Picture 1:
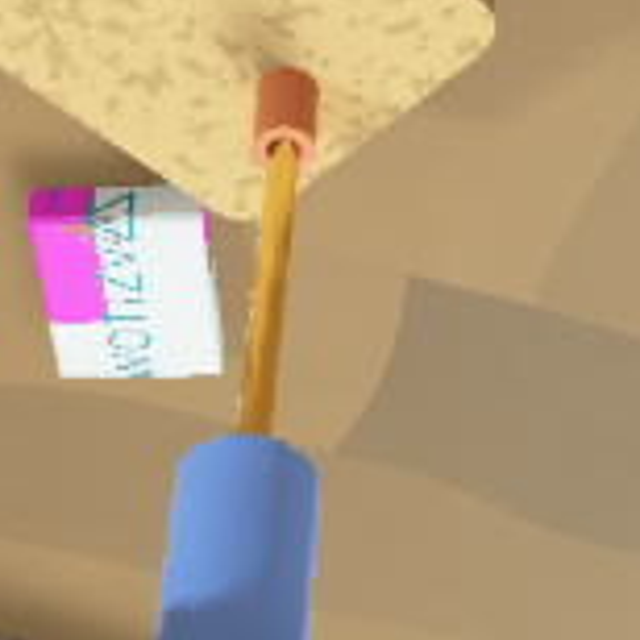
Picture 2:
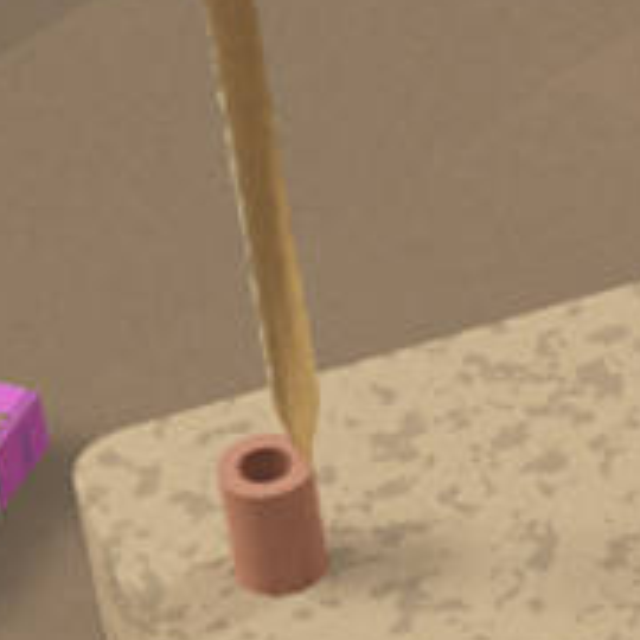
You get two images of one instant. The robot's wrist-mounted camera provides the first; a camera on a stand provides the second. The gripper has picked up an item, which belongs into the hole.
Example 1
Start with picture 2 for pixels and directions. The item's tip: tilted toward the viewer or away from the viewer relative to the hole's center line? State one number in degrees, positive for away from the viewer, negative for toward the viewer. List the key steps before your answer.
If it were straight, the item would be seen about 51° from end-on
It's seen about 53° from end-on
Its tail end leans 53 - 51 = 2° away from the viewer, so its tip points toward the viewer
So: -2
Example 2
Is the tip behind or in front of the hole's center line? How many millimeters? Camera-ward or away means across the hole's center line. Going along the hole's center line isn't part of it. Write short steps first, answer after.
Picture 2: tip at (306, 461), hole at (264, 465)
Picture 1: tip at (286, 136), hole at (284, 151)
Let g be the gap along the axis, d the offset away from picture 2's camera, and s the offset to the right in picture 2
s ≈ 2.4 mm
In picture 2 it looks -0.2 mm out along the axis: 0.77 g + 0.64 d = -0.2
In picture 1 it looks 0.1 mm across the axis (right is positive): -0.79 d - 0.62 s = 0.1
Solving: g = 1.4 mm, d = -2.0 mm
So: In front, 2.0 mm
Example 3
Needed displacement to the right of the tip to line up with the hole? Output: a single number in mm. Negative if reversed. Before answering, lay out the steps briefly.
Tip at (306, 461), hole at (264, 465)
Gap along the axis ≈ 1.4 mm
Pushed straight in, it lands at (309, 480)
Its miss has a component of 41.7 px to the right
Scale that way ≈ 17.05 px/mm
Offset = 41.7 / 17.05 = 2.4 mm
So: -2.4
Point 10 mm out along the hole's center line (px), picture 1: (279, 232)
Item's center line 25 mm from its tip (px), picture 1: (262, 355)
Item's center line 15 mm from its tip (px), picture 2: (271, 251)
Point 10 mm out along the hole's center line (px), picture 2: (241, 332)
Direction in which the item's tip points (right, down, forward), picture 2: [0.05, 0.72, 0.69]
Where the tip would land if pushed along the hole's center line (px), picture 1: (286, 124)
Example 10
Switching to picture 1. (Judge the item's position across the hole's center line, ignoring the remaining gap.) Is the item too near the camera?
Yes
